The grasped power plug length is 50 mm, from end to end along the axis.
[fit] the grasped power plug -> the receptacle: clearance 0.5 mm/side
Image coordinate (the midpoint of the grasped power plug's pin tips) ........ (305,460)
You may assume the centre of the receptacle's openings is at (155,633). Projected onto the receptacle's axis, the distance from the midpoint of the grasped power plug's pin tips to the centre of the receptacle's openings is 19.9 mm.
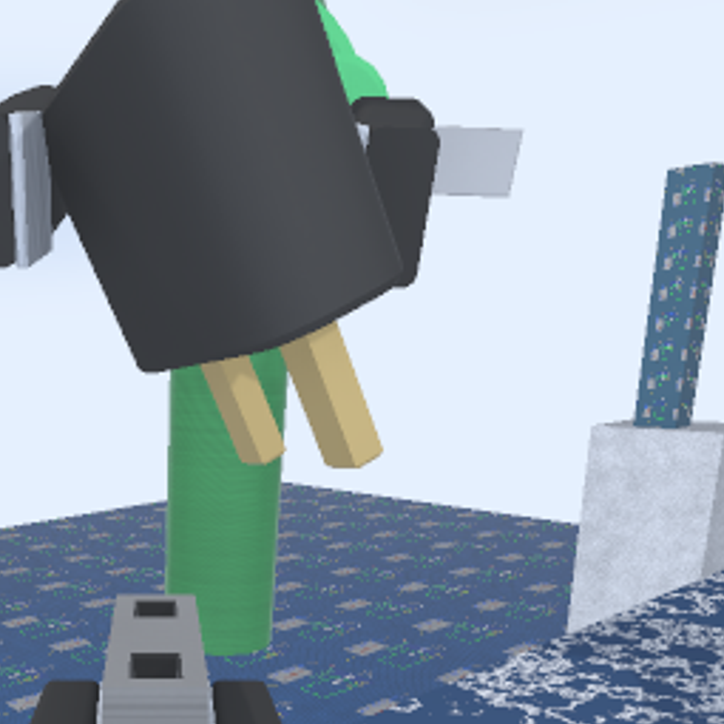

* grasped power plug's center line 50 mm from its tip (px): (138,40)
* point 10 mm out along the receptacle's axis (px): (155,554)
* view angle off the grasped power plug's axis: 76 degrees
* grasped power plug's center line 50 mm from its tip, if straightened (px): (330,0)
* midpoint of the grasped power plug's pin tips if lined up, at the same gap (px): (155,471)
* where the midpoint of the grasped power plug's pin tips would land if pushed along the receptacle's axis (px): (298,609)
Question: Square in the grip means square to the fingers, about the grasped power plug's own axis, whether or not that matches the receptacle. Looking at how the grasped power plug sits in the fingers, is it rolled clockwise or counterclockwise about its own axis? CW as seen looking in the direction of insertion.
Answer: counterclockwise
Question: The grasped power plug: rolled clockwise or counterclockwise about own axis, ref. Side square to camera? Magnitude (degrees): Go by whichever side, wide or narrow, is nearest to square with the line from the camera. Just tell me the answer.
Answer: counterclockwise, 28 degrees
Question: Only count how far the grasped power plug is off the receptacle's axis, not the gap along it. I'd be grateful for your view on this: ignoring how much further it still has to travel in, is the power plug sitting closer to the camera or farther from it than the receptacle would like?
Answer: farther
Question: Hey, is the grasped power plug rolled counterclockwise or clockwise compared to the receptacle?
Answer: counterclockwise
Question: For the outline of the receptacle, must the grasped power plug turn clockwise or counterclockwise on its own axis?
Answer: clockwise
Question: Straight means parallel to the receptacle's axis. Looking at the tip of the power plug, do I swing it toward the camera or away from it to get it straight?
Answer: Toward
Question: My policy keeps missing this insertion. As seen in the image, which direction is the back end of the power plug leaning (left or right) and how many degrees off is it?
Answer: Left, 24 degrees
